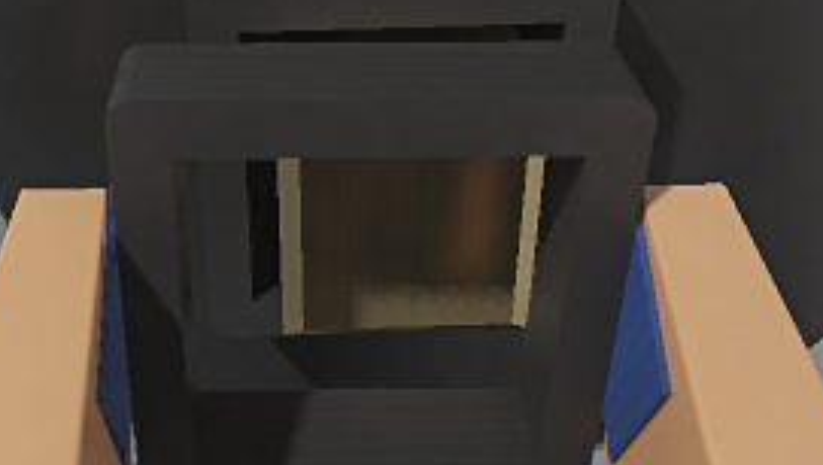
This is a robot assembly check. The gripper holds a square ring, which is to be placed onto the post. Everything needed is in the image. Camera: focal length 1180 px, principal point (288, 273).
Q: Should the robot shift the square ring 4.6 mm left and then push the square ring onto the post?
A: Not yet. That move goes the wrong way. Move the square ring 4.6 mm right. Then slide it straight on.

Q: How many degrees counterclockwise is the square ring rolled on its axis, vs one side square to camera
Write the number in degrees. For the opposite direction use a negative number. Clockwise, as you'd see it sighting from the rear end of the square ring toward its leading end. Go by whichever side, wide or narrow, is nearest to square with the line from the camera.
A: -7.8

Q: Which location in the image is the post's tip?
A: (410, 238)

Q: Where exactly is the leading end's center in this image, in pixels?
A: (363, 254)

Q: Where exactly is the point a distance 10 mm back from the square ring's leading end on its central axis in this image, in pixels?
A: (370, 318)

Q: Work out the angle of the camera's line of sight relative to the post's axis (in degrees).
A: 32.5 degrees

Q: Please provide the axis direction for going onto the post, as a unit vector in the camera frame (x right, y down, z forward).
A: [-0.01, -0.55, 0.83]

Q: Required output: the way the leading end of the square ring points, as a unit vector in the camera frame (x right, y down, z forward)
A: [-0.01, -0.55, 0.83]

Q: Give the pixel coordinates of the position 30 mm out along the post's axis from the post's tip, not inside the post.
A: (451, 454)

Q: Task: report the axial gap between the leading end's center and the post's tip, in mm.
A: 4.1 mm

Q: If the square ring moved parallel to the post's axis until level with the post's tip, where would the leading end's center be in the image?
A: (360, 231)
